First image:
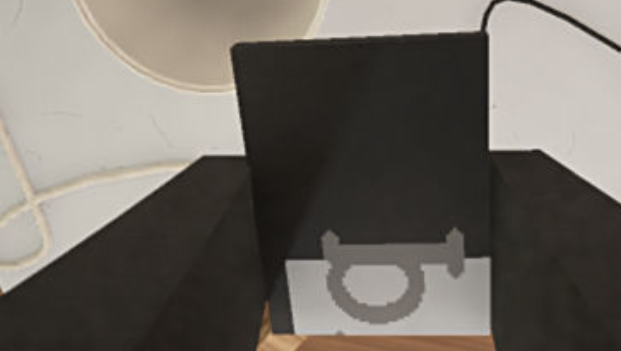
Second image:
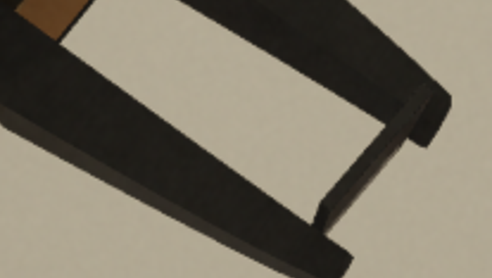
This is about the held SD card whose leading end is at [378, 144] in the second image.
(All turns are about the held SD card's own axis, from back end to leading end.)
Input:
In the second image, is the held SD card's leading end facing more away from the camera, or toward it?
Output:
toward

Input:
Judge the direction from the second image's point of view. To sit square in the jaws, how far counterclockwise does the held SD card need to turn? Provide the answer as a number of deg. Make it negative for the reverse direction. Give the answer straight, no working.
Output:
6
